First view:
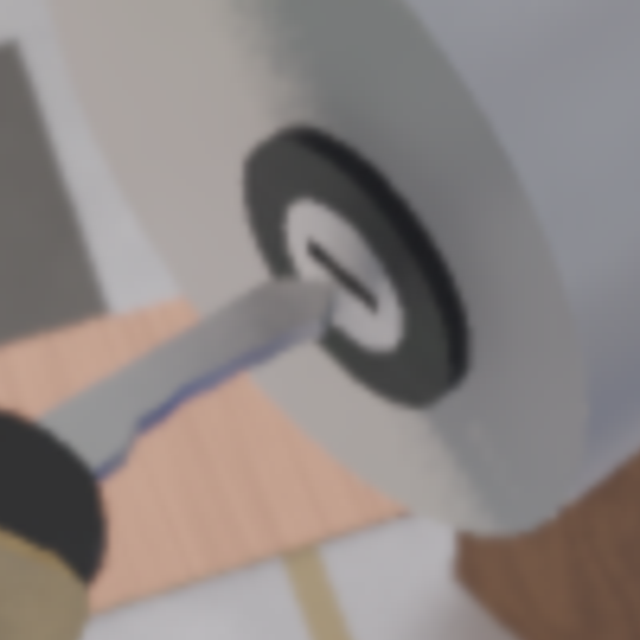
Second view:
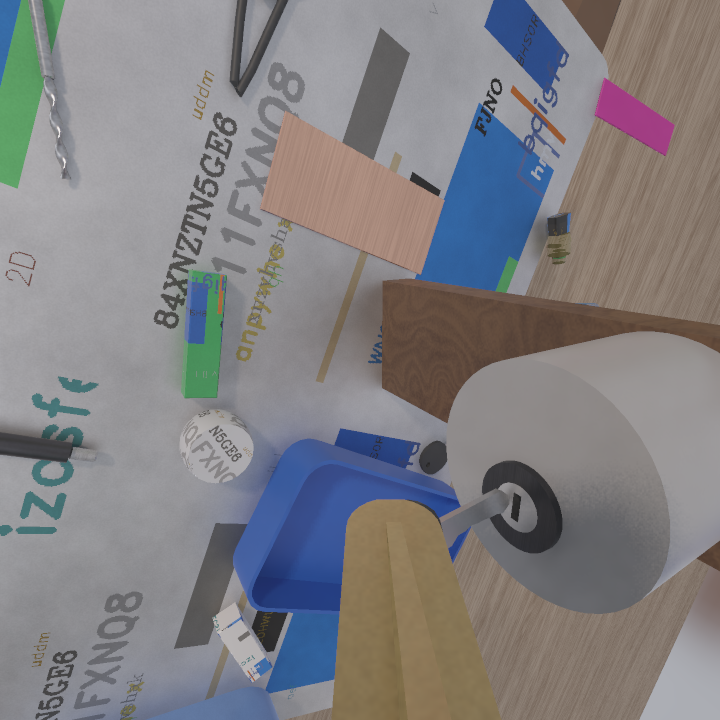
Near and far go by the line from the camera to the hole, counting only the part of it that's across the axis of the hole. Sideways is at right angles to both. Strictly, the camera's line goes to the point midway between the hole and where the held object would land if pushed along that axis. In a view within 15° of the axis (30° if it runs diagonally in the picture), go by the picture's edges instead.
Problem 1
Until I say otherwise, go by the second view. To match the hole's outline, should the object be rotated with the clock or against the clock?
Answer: with
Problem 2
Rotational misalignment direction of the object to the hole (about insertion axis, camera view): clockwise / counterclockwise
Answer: counterclockwise
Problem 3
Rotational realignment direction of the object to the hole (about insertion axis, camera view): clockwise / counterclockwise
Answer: clockwise
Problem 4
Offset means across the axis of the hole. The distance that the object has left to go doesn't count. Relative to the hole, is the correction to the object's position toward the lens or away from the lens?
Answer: Toward the lens
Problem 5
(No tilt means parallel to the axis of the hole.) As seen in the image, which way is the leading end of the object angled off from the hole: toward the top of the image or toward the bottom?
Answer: top
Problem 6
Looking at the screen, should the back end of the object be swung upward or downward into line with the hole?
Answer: upward
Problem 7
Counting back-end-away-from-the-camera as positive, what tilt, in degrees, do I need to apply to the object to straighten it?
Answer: 4 degrees
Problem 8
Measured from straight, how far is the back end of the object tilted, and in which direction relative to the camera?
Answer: 4°, toward the camera
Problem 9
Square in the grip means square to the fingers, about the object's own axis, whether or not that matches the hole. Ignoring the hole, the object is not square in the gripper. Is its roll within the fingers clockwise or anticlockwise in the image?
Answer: Anticlockwise
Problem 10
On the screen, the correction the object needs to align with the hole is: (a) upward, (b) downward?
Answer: (b) downward
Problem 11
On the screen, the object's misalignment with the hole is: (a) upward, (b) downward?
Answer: (a) upward
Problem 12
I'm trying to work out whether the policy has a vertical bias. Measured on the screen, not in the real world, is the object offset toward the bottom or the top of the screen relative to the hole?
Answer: Top
